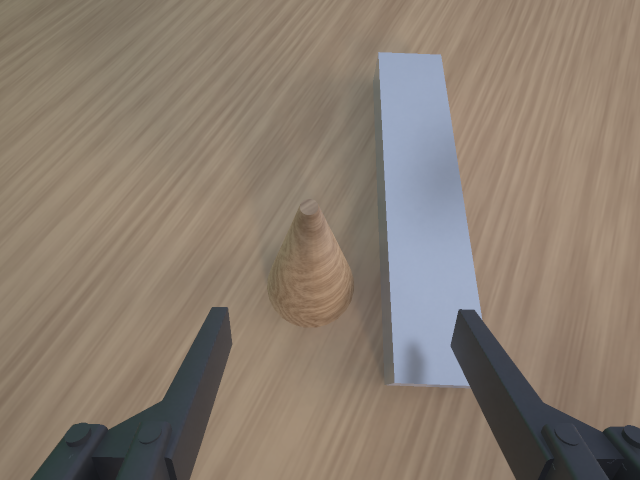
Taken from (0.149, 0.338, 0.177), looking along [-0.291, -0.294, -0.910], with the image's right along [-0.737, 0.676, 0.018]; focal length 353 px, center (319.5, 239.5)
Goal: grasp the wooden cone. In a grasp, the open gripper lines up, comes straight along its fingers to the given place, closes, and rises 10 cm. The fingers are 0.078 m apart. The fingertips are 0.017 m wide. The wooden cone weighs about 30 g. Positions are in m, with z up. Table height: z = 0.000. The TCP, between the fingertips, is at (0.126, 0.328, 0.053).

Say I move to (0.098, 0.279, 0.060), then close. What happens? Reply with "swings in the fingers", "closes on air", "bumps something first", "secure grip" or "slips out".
secure grip

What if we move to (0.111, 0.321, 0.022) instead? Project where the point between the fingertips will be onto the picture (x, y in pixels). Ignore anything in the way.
(349, 305)

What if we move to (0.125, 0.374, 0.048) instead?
(440, 432)
